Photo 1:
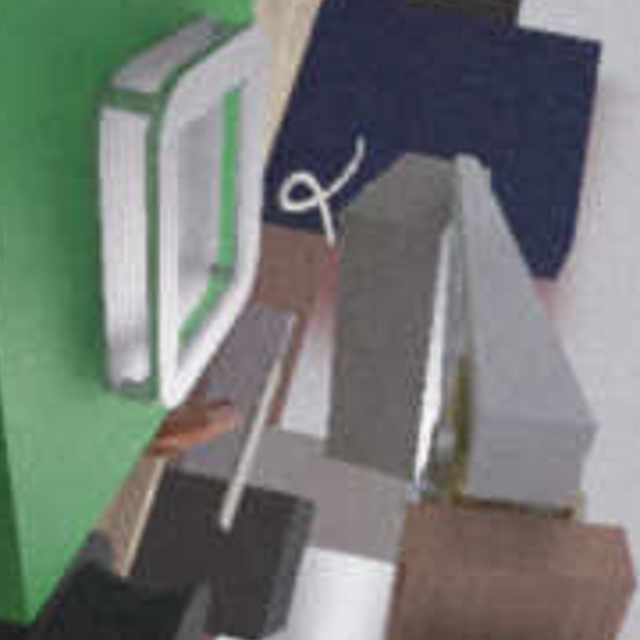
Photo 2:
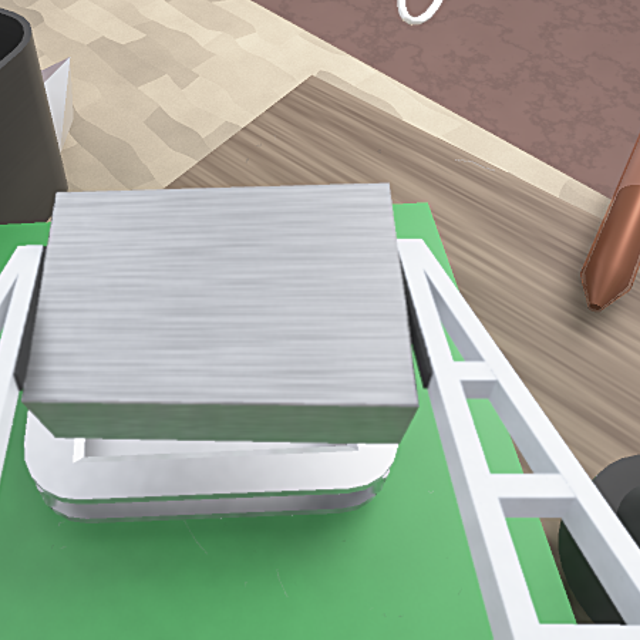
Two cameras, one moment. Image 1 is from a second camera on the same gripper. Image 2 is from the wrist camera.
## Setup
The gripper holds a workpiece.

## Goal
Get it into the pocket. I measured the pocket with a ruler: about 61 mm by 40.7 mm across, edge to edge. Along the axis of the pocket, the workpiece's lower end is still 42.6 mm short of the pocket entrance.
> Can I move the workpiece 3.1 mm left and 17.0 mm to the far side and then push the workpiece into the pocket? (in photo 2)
Not yet. Tilt the workpiece's back end 4° right and 9° to the far side, pivoting on its leading end. Twist it 5° counterclockwise, as seen from its back end. Then make that move, and push it straight in.
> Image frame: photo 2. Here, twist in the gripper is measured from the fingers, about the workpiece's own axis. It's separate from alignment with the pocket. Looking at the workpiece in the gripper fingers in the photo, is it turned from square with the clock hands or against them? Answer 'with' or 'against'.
with
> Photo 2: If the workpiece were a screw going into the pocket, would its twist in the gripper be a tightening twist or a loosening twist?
It would be a tightening twist of 2 degrees.
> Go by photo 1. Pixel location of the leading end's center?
(366, 298)
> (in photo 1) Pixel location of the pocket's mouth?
(216, 218)
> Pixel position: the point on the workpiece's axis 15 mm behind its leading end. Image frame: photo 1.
(429, 313)
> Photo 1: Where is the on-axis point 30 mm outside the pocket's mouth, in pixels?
(333, 241)
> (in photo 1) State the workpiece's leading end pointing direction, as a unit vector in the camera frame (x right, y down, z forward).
[-0.96, -0.19, 0.21]
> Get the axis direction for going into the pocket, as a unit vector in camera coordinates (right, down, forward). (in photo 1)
[-0.98, -0.19, 0.04]
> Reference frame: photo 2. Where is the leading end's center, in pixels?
(223, 336)
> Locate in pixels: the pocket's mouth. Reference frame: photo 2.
(209, 369)
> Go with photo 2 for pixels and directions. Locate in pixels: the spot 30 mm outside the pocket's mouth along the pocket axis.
(207, 299)
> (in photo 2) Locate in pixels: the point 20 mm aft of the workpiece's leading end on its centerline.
(215, 288)
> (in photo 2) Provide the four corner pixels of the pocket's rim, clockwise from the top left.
(91, 307), (319, 295), (348, 442), (82, 454)
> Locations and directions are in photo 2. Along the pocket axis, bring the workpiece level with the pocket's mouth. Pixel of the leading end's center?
(223, 434)
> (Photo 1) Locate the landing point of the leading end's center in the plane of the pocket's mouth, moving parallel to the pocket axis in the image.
(186, 261)
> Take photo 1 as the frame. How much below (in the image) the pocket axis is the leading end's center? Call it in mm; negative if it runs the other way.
11.5
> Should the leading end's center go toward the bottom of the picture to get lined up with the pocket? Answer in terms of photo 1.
no
